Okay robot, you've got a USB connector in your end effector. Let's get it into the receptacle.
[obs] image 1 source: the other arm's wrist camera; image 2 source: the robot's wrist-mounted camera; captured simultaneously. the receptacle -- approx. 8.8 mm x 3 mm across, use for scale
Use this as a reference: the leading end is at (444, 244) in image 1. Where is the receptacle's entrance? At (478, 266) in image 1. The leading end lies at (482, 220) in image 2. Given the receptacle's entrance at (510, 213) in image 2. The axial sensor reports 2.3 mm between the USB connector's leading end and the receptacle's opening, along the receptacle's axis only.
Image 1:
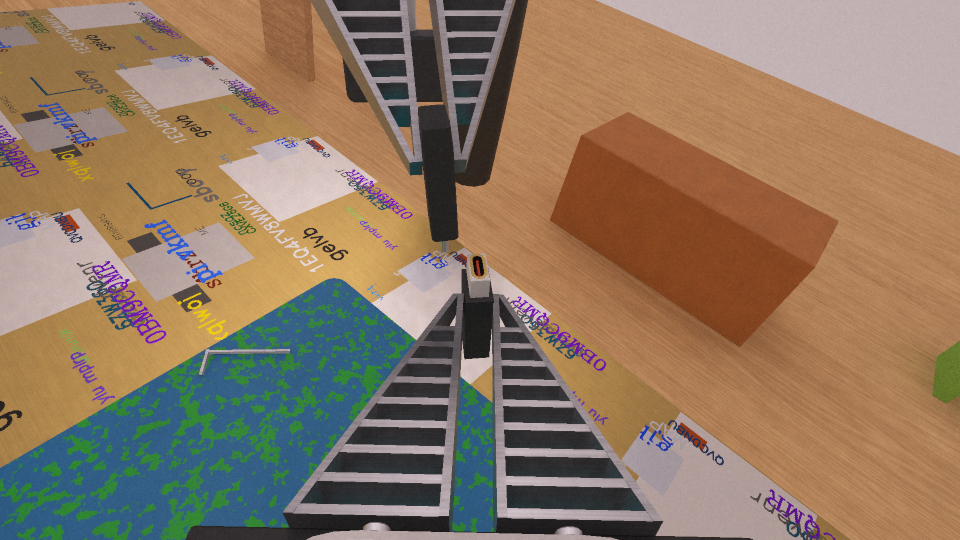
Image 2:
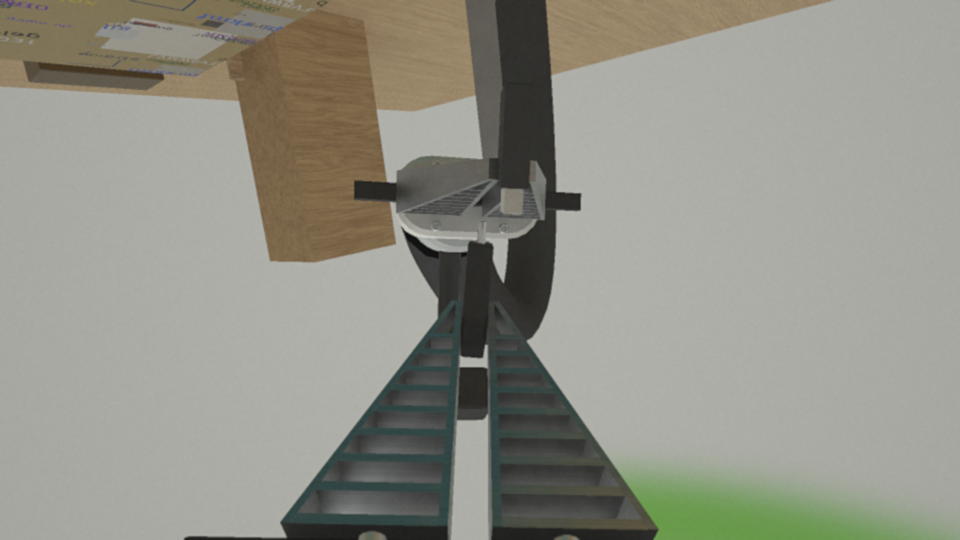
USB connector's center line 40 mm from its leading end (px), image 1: (434, 125)
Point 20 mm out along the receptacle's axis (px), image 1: (480, 215)
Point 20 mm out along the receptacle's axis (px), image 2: (508, 272)
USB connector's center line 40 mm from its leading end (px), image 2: (472, 344)
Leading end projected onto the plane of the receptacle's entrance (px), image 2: (482, 213)
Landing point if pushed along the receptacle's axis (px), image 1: (444, 249)
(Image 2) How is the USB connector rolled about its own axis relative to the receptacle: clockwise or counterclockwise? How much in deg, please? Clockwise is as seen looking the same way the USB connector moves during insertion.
Counterclockwise, 3°
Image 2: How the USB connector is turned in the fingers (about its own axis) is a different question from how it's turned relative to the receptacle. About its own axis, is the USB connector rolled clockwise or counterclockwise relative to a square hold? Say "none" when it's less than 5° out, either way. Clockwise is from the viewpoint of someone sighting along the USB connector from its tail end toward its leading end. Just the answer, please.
none
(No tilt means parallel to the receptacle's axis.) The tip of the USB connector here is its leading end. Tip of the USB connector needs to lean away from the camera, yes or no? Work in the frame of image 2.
No
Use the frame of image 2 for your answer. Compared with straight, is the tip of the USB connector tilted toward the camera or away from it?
The tip is tilted 3° away from the camera.
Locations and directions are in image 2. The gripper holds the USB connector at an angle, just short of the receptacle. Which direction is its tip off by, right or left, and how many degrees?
Right, 2 degrees
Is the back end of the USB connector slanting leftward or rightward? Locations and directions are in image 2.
It slants leftward.
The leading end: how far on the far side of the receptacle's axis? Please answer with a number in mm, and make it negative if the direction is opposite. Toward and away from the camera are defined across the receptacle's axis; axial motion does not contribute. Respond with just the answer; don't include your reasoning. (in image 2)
-9.2
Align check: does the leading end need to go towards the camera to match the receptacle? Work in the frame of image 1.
Yes
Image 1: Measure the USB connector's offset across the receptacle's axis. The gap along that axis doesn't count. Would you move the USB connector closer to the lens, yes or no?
Yes
